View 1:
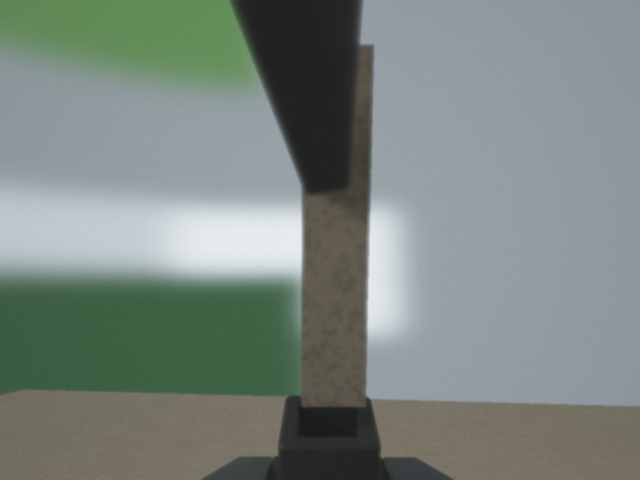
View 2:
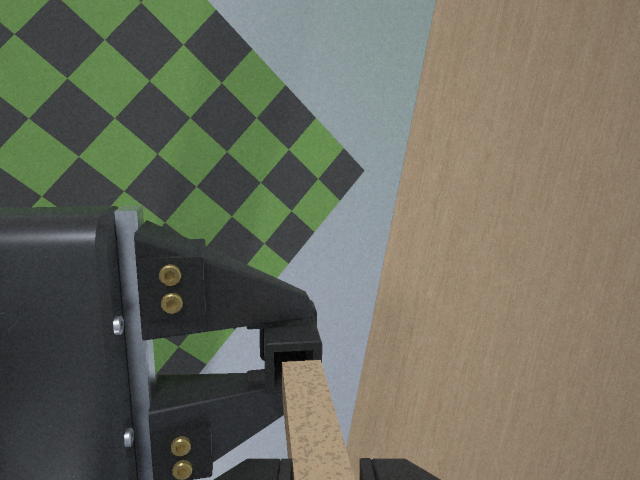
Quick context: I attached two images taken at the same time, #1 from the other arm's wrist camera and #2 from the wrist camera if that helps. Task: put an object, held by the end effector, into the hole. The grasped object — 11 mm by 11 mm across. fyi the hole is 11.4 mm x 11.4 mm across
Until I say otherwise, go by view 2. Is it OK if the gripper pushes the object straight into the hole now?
Not yet. Move the object 1.7 mm left and 1.0 mm toward the camera. Then push it straight in.
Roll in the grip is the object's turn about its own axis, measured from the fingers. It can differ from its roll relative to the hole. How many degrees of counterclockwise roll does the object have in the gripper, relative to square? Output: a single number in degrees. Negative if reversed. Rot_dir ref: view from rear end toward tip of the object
-1
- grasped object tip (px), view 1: (332, 390)
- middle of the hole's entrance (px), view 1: (328, 418)
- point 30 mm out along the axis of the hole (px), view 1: (330, 254)
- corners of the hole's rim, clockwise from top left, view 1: (298, 401), (357, 401), (363, 437), (295, 436)
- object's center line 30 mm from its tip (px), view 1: (334, 228)
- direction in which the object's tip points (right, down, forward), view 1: [-0.01, 0.99, 0.14]
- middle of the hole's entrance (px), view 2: (293, 369)
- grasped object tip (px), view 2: (301, 378)
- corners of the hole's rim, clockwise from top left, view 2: (274, 352), (313, 350), (312, 385), (274, 387)
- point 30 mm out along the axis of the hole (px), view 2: (304, 435)
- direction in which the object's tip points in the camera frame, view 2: [-0.14, -0.21, 0.97]
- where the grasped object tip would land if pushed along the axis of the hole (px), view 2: (300, 370)
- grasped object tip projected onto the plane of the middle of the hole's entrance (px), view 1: (332, 412)
